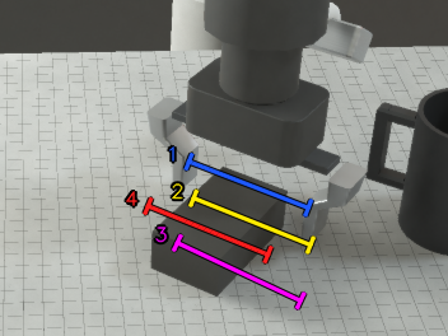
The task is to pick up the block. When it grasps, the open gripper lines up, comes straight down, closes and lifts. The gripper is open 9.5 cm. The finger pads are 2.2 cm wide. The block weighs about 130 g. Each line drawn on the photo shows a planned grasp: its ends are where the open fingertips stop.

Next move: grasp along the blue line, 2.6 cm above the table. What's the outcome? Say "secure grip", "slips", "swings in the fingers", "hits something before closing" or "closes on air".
secure grip
